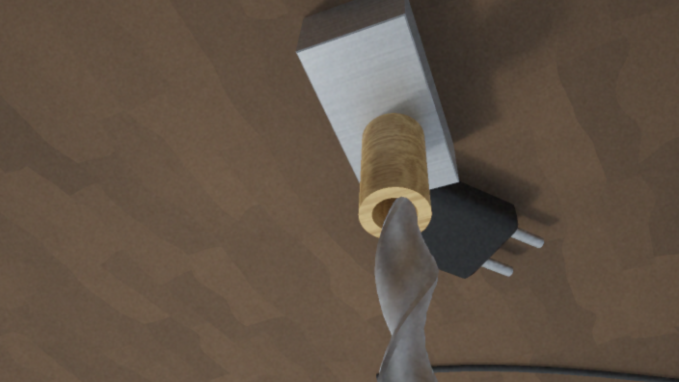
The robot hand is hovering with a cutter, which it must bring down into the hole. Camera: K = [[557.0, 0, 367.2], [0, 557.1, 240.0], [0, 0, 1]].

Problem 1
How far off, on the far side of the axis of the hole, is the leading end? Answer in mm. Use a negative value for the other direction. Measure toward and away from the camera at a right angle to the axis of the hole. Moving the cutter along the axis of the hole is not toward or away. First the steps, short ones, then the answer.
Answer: Leading end at (404, 218), hole at (394, 215)
Gap along the axis ≈ 25.2 mm
Pushed straight in, it lands at (401, 142)
Its miss has a component of 72.3 px toward the camera
Scale that way ≈ 3.19 px/mm
Offset = 72.3 / 3.19 = 22.7 mm
Final answer: -22.7
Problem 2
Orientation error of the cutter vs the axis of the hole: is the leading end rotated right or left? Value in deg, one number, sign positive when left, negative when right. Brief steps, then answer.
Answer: Leading end at (404, 218)
30 mm back along its center line: (409, 347)
If it were straight, that would be at (409, 347)
The difference has a component of 0.0 px right
At about 6.3 px/mm, that's 0.0 / 6.3 = 0.0 mm
Its rear end leans asin(0.0 / 30) = 0° that way
Final answer: 0
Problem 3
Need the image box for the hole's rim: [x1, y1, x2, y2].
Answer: [371, 197, 417, 231]
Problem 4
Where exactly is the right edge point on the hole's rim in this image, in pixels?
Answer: (418, 214)
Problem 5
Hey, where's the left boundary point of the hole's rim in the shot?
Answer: (371, 215)
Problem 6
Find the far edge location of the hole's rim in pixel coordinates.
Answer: (395, 231)
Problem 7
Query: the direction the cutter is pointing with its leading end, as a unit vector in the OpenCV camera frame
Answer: [0.02, -0.72, 0.70]
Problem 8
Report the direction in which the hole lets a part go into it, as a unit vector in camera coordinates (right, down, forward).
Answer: [0.02, -0.72, 0.70]
